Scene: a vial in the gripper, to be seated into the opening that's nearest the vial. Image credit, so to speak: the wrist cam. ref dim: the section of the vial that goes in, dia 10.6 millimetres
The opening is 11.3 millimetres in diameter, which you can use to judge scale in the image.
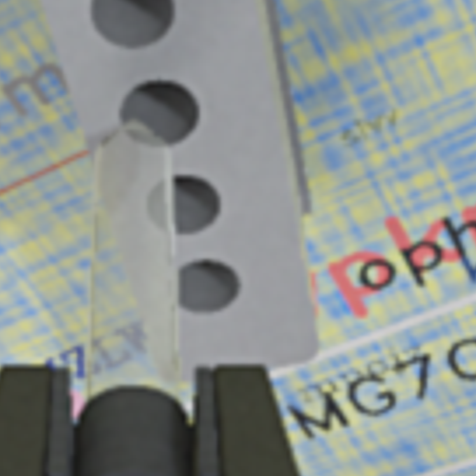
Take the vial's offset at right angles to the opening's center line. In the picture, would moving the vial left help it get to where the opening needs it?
No
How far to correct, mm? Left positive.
-4 mm
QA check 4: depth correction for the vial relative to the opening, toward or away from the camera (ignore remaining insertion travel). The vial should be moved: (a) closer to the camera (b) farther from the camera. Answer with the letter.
a
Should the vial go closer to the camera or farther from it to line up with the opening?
Closer
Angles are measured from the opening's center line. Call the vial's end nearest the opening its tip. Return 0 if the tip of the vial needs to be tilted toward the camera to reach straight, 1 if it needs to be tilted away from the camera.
0
